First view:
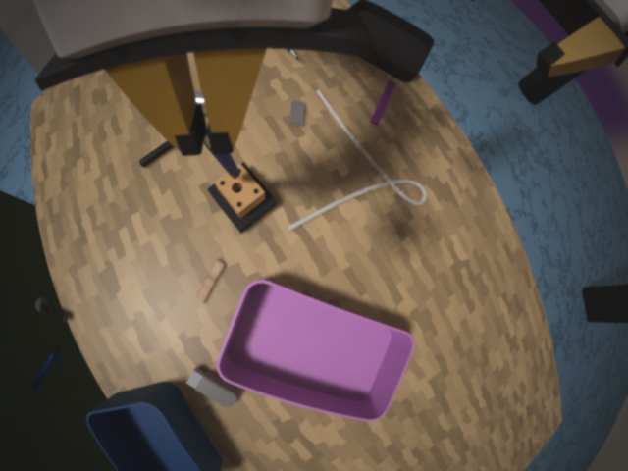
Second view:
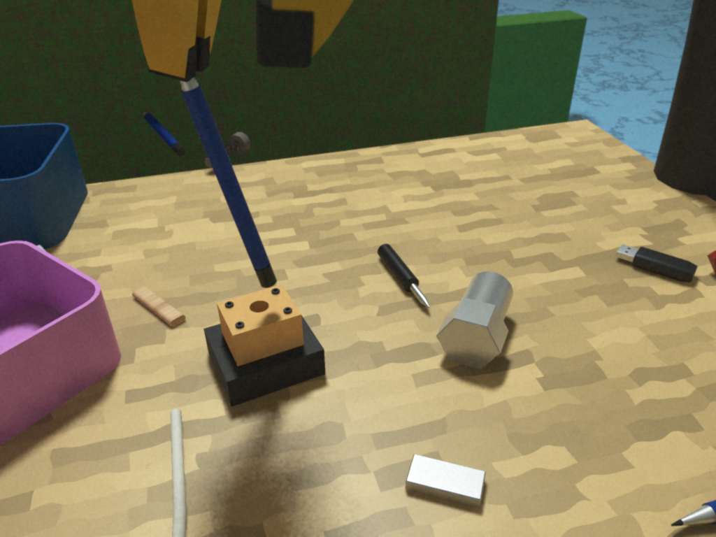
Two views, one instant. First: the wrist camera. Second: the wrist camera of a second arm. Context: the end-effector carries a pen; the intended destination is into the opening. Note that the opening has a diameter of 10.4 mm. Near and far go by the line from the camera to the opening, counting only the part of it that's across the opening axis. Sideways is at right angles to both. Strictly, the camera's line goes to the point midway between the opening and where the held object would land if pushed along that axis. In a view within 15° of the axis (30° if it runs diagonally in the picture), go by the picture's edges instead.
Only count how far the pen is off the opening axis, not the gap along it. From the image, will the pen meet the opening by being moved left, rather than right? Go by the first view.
Yes
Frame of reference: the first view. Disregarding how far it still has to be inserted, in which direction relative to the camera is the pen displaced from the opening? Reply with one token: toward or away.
away
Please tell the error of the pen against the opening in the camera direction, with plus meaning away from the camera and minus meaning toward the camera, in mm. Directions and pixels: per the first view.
+7 mm
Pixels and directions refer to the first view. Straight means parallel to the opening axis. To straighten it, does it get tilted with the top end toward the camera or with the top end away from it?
Top away
